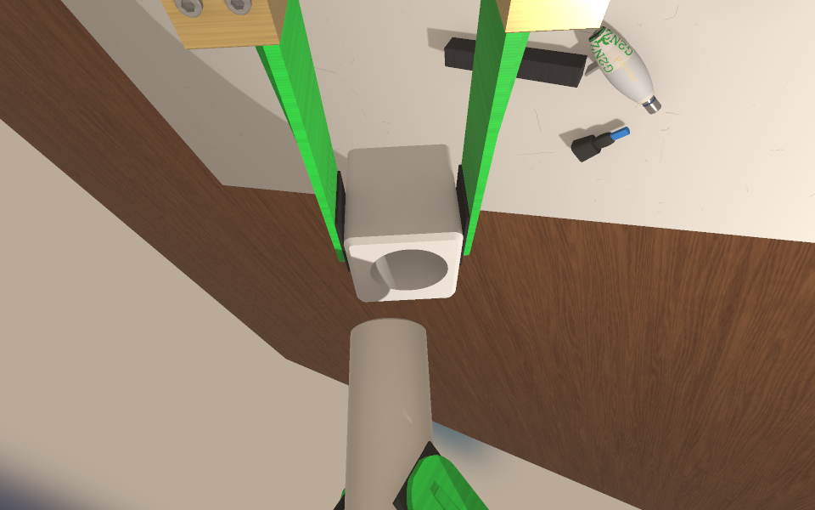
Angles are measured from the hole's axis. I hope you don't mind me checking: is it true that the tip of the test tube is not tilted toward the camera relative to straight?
No

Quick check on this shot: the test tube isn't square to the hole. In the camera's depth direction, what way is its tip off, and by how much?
Toward the camera, 2°

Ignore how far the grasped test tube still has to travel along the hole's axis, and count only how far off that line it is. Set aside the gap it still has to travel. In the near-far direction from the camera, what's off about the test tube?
It's too far from the camera.

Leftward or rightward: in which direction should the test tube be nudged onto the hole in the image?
Rightward

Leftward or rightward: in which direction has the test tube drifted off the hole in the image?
Leftward

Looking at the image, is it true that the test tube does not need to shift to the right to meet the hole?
No
